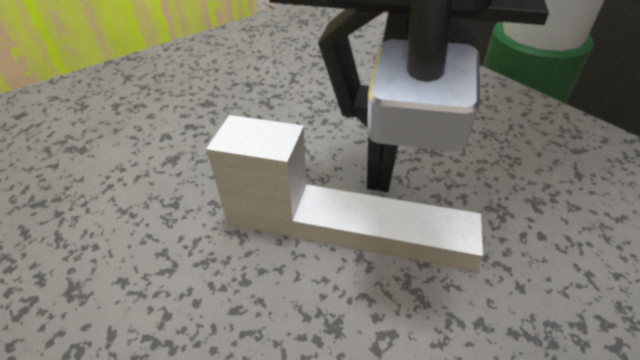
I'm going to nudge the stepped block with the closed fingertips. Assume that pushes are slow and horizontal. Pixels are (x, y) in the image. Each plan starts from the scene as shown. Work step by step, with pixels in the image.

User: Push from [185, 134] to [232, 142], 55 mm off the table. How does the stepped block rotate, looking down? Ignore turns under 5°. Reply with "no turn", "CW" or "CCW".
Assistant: Center of mass: [309, 196]
The line of the push goes through the center of mass.
That leaves almost no lever to turn it.
Answer: no turn

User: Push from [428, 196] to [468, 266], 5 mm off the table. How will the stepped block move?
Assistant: Center of mass: [309, 196]
Looking along the push, its line passes 77 mm left of the center of mass.
Pushing on the left turns it clockwise.
Answer: It slides, and turns clockwise by about 20° (seen from above).

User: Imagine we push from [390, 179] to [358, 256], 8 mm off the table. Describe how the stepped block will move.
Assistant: Center of mass: [309, 196]
Looking along the push, its line passes 38 mm left of the center of mass.
Pushing on the left turns it clockwise.
Answer: It slides, and turns clockwise by about 40° (seen from above).
